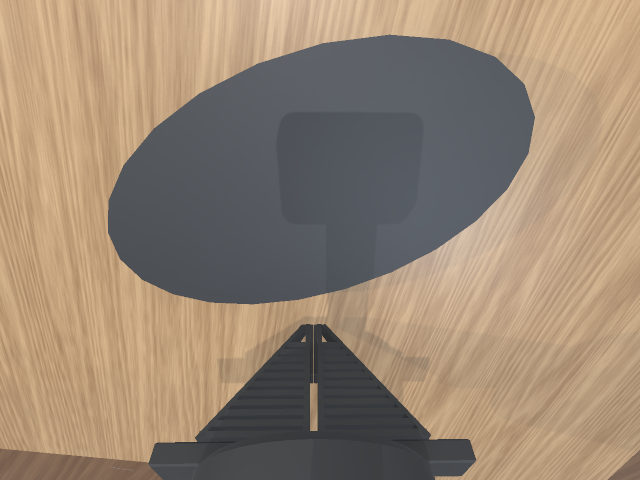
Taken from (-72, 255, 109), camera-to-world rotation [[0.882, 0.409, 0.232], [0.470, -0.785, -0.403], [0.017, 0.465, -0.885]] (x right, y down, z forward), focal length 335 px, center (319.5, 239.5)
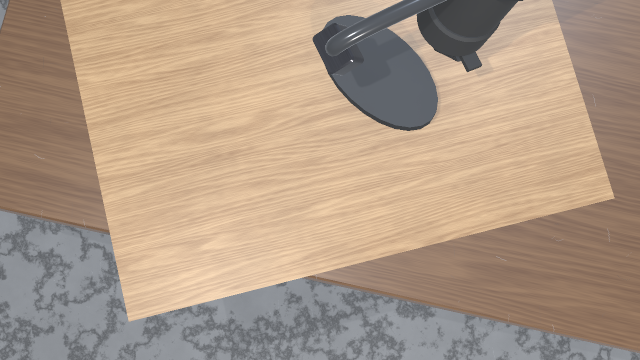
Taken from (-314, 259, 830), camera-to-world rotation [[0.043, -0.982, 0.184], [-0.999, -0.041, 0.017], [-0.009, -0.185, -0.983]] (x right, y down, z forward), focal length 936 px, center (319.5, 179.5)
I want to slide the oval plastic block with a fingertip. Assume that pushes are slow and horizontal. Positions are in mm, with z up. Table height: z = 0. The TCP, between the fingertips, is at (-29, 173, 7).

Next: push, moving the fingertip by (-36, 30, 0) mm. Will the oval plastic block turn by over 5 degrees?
Yes.
